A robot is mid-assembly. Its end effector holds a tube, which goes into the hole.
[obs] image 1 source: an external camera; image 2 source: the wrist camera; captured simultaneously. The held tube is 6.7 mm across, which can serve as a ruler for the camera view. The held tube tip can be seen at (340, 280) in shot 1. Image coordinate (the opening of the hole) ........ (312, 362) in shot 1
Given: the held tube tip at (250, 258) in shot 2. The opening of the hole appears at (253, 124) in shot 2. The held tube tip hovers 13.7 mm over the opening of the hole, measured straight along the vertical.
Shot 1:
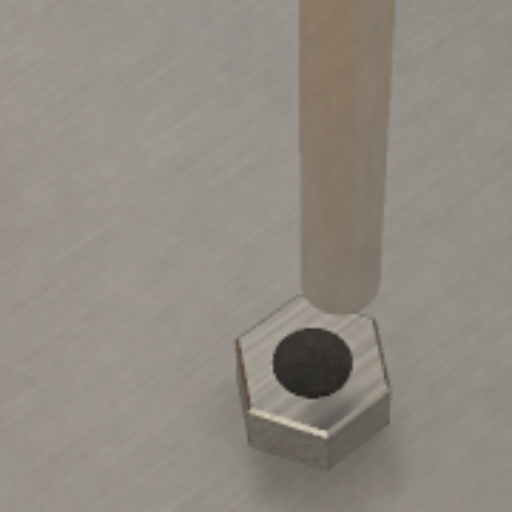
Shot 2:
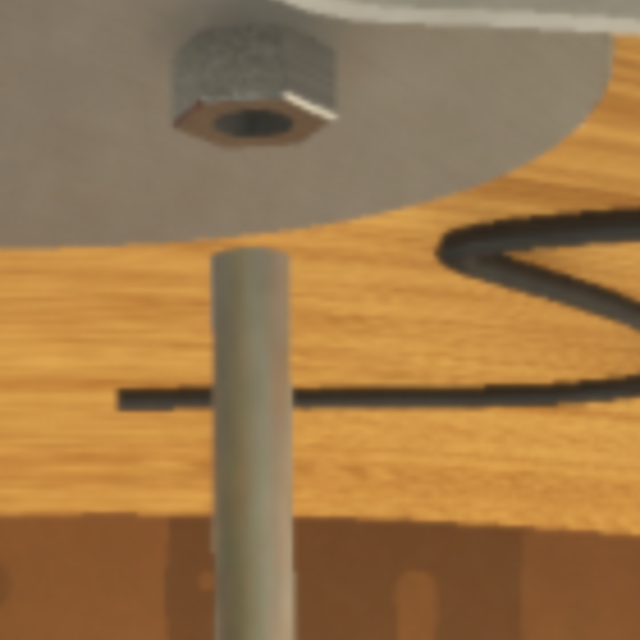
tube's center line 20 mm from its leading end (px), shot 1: (343, 150)
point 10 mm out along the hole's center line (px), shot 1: (312, 307)
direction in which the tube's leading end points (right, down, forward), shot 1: [-0.05, 0.51, 0.86]
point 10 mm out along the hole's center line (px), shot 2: (254, 226)
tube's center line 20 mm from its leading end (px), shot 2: (252, 481)
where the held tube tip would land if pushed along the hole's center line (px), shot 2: (248, 115)
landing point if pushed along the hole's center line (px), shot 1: (338, 357)
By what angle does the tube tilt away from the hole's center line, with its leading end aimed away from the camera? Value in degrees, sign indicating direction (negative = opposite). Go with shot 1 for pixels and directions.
0
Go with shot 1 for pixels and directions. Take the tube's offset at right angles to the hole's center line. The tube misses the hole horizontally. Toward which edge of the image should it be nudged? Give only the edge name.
left
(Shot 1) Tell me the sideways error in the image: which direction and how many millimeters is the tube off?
Right, 2.2 mm
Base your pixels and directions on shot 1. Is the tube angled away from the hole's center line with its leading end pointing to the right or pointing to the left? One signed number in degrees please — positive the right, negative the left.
0
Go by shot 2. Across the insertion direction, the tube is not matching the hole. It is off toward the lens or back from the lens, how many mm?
Toward the lens, 2.3 mm.
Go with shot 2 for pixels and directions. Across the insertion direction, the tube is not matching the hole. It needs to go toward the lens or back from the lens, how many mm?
Back from the lens, 2.3 mm.
